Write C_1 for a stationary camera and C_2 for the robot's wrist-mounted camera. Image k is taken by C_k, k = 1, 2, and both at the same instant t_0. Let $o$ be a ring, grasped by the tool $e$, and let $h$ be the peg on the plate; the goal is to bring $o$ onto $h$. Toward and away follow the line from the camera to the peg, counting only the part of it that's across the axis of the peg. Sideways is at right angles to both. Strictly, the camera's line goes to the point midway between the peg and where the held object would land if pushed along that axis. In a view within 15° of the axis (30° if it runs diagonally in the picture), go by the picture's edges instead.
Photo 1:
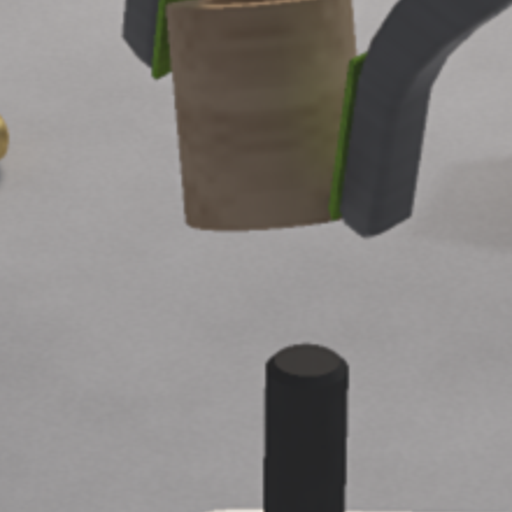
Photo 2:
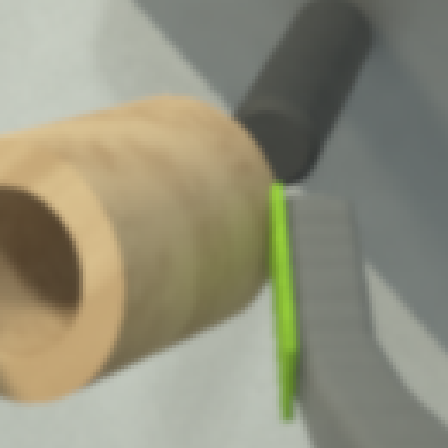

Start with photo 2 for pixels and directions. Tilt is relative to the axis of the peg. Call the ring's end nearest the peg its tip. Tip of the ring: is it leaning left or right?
Right.
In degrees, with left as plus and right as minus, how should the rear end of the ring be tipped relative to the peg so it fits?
-21°
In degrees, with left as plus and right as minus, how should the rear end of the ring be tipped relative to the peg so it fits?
-21°
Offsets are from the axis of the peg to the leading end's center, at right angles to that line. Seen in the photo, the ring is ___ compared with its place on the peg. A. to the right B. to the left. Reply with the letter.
B
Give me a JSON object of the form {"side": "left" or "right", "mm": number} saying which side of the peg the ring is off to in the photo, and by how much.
{"side": "left", "mm": 3.6}
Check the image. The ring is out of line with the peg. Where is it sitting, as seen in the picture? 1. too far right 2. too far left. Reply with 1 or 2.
2
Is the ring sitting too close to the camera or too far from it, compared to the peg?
Too far
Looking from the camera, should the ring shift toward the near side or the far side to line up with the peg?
Near side
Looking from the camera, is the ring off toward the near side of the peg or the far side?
Far side
